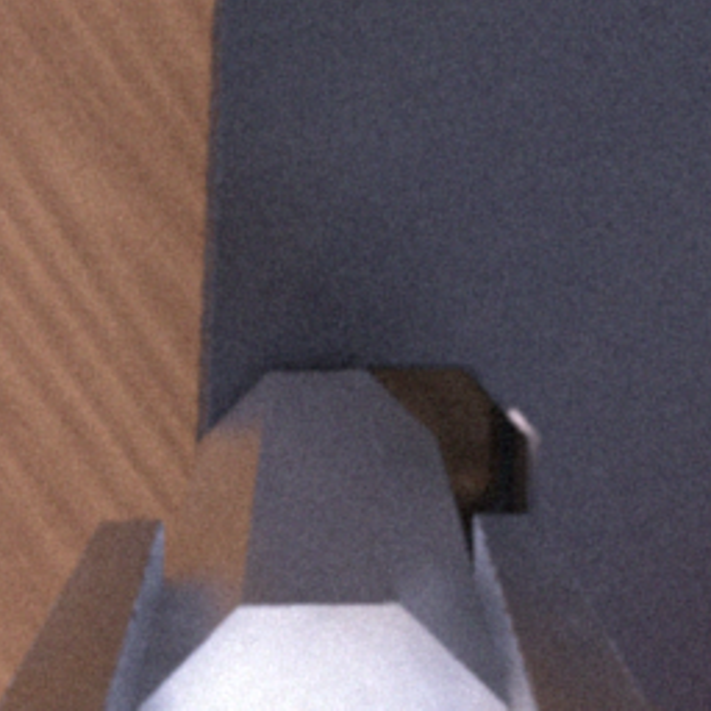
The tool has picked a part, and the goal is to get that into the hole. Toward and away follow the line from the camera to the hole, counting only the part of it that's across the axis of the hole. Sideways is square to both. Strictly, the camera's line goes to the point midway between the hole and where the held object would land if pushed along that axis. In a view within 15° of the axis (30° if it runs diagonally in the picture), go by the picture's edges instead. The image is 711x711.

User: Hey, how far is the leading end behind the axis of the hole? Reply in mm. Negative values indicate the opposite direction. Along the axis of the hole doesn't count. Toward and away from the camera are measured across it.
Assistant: -7.3

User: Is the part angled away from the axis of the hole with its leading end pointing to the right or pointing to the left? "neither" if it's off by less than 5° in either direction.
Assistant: Right

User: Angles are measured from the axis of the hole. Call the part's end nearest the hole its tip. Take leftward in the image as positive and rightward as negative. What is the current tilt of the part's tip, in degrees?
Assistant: -8°
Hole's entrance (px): (417, 487)
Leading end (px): (318, 488)
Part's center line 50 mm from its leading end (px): (320, 686)
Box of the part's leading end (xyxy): [200, 371, 436, 605]
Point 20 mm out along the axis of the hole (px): (453, 539)
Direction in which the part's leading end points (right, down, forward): [-0.02, -0.03, 1.00]
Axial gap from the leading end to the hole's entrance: 2.3 mm
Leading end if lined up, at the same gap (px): (421, 493)
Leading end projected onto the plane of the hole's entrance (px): (316, 483)
